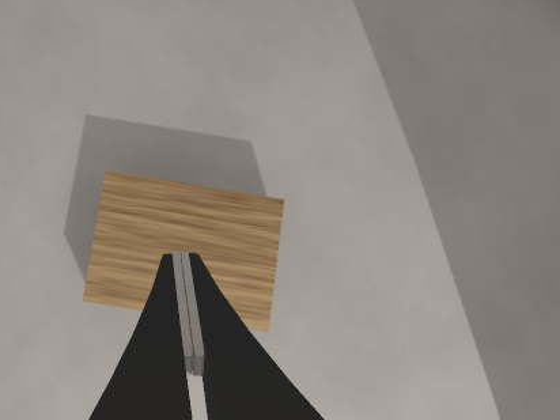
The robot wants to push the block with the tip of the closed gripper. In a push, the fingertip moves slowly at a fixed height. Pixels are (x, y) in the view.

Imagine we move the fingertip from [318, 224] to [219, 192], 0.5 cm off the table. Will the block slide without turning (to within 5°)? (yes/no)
no
